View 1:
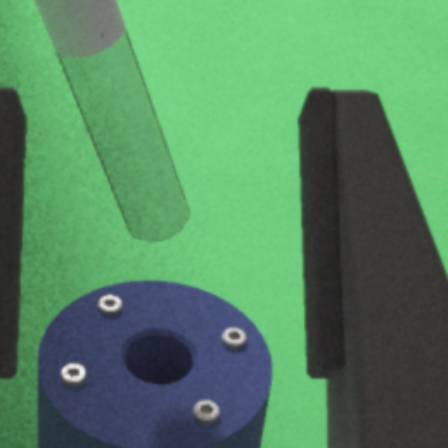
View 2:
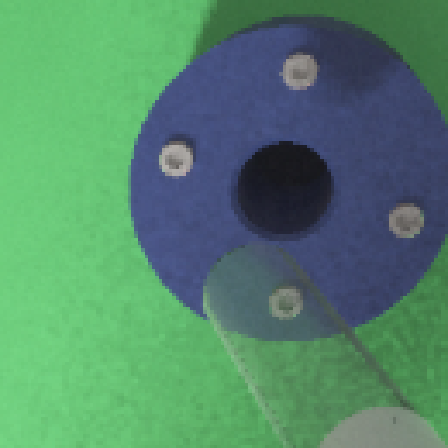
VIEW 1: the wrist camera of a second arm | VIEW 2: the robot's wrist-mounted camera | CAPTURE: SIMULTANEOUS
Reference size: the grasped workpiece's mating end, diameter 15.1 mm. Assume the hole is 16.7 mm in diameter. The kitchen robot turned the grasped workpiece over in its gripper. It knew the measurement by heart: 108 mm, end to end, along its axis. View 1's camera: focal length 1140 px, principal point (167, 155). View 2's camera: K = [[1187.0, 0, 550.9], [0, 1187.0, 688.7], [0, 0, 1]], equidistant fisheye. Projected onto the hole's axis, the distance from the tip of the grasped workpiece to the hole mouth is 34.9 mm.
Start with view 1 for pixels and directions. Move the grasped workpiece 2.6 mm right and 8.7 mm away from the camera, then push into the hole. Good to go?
No. That move goes the wrong way. Tilt the grasped workpiece's rear end 18.4° right and 6.1° away from the camera, pivoting on its tip. Move the grasped workpiece 2.6 mm right and 8.7 mm toward the camera. Then guide it straight in.
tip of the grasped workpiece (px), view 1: (159, 220)
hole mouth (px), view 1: (159, 355)
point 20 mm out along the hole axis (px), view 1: (164, 294)
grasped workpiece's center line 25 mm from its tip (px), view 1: (128, 140)
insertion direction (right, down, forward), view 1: [-0.07, 0.81, 0.58]
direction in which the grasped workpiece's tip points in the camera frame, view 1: [0.26, 0.73, 0.63]
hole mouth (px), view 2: (284, 189)
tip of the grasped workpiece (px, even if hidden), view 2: (251, 288)
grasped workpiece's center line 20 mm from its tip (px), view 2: (289, 343)
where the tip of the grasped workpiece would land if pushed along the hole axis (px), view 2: (263, 236)
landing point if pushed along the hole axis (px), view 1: (150, 329)
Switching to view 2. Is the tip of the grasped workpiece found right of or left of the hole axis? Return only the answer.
left
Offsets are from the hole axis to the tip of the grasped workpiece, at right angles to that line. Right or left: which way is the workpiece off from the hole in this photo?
It's off to the left.
